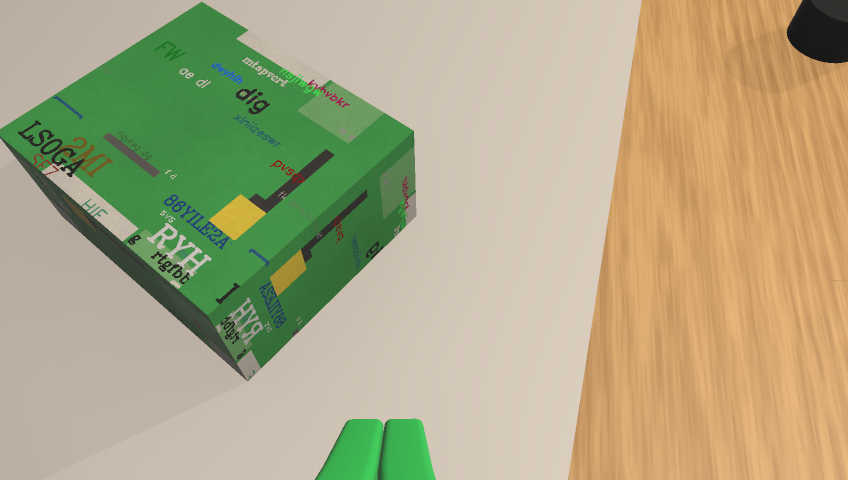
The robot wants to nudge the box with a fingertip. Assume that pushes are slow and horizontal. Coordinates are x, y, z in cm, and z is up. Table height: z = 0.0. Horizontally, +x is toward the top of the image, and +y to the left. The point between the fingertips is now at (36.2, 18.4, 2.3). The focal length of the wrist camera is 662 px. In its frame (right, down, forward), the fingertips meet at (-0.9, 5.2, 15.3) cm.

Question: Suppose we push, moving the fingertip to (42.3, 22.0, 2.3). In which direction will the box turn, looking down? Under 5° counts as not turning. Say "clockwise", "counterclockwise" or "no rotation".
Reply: no rotation

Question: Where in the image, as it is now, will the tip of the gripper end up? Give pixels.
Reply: (265, 242)

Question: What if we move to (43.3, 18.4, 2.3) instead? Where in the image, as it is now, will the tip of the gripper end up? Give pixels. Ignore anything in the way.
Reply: (392, 213)

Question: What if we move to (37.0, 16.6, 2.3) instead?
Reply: (464, 430)
